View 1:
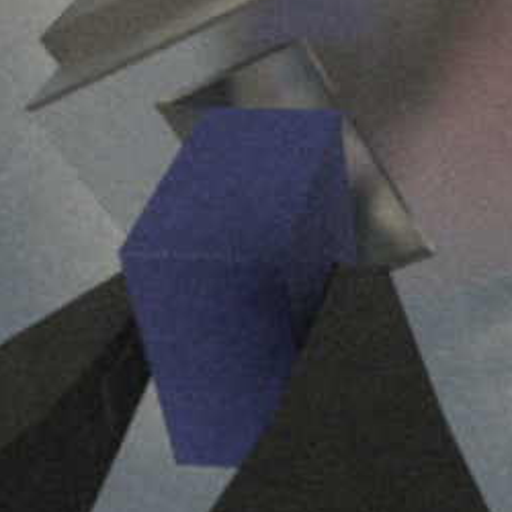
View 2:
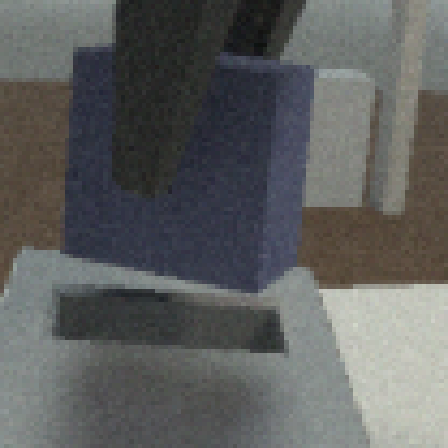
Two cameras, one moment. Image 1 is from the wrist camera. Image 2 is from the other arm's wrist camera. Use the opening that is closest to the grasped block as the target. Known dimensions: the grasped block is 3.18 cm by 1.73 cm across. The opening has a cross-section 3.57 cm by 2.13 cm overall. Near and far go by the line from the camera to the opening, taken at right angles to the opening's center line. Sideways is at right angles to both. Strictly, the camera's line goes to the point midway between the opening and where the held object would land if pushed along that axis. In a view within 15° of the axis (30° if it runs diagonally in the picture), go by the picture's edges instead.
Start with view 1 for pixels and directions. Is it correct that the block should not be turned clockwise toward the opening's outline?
Yes
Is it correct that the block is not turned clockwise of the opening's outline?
No
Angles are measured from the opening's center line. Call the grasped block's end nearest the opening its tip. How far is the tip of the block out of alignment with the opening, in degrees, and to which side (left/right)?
2 degrees, right
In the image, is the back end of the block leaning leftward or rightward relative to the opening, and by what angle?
Leftward, 2°
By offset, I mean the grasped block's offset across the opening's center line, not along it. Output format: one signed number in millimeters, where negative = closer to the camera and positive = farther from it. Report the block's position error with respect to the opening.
-1.0
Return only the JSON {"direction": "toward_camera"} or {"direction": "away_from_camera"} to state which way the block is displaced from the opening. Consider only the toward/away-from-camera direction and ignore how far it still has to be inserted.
{"direction": "toward_camera"}
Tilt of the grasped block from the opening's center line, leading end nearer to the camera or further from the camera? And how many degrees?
Nearer, 2°
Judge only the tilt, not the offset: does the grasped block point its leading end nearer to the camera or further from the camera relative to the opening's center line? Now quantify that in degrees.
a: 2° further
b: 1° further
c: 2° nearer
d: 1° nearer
c
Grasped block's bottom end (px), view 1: (289, 212)
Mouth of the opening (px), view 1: (300, 181)
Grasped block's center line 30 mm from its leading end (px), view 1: (227, 362)
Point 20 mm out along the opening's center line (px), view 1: (271, 264)
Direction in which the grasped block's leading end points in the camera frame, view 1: [0.09, -0.59, 0.81]
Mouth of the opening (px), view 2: (170, 317)
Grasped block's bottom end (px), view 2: (179, 262)
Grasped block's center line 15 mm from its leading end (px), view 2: (187, 166)
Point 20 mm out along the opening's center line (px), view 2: (180, 193)
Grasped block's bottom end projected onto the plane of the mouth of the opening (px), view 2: (175, 319)
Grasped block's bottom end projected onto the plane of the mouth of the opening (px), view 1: (301, 175)
